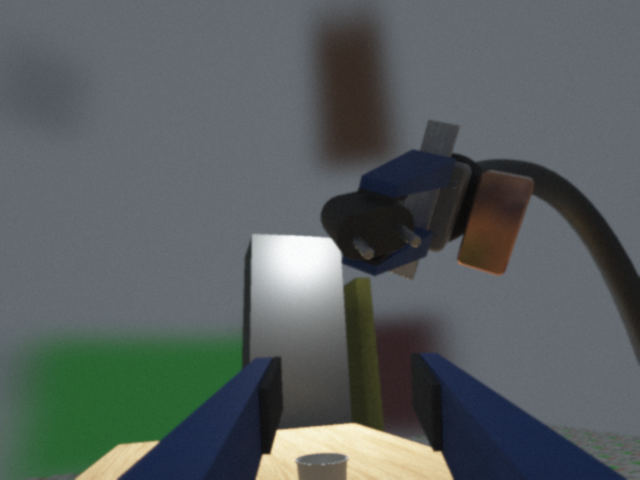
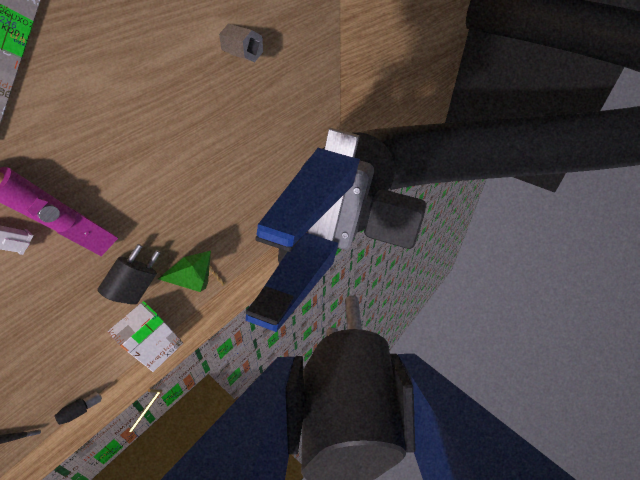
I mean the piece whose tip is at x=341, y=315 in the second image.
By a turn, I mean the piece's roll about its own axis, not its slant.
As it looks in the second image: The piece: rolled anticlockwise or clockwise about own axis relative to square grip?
Clockwise

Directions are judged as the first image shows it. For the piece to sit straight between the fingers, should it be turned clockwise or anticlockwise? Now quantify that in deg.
21° clockwise

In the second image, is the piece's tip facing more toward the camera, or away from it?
Away
